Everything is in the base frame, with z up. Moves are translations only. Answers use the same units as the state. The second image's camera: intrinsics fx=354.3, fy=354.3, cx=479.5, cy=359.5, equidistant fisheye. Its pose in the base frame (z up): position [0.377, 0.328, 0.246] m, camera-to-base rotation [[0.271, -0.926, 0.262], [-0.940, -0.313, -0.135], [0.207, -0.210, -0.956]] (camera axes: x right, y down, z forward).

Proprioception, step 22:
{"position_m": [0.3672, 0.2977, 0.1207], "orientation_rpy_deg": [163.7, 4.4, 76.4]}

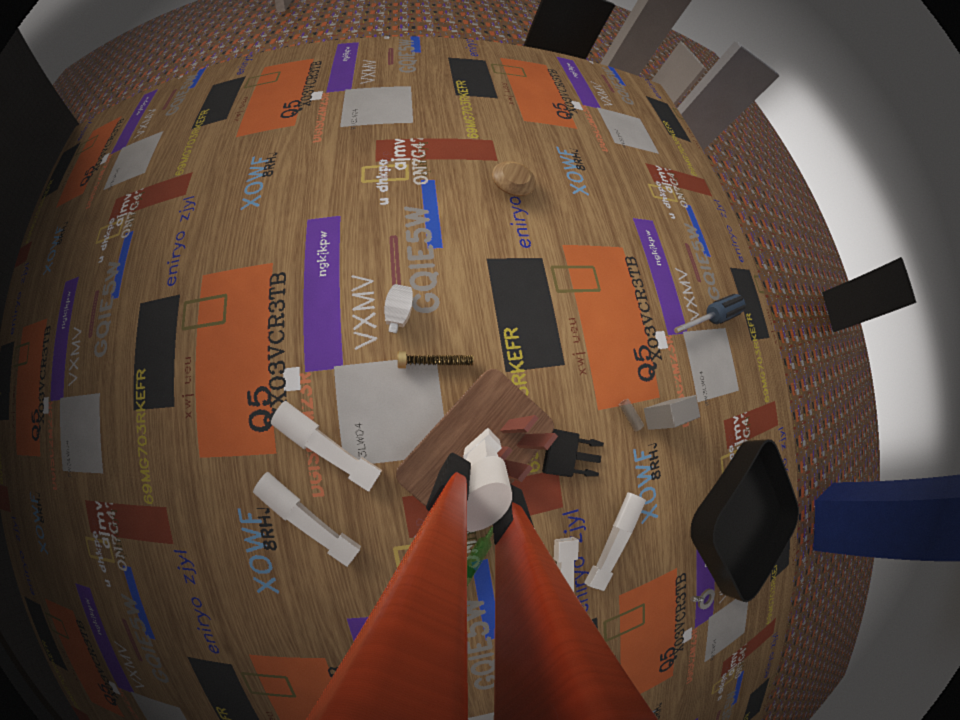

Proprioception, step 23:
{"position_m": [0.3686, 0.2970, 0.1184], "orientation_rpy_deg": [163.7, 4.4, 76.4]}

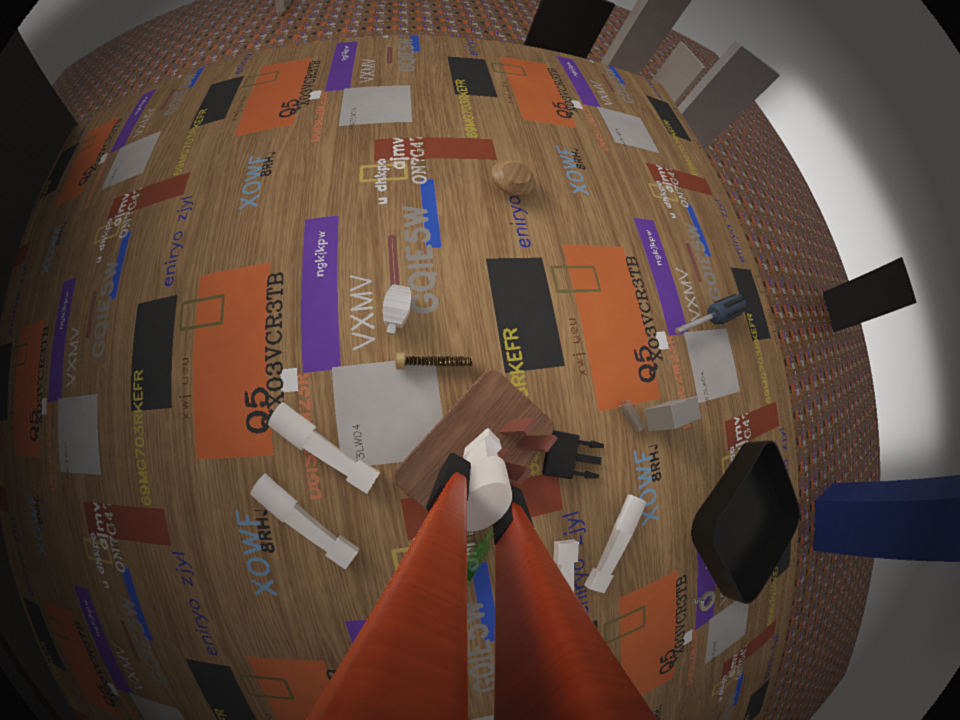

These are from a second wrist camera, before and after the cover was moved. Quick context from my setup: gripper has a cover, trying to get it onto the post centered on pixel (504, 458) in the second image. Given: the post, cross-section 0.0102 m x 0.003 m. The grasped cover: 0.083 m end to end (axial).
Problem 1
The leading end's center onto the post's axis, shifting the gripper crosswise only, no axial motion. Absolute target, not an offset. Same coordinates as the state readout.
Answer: [0.3649, 0.2830, 0.1184]
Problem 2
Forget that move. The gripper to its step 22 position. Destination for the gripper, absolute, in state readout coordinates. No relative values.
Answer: [0.3672, 0.2977, 0.1207]
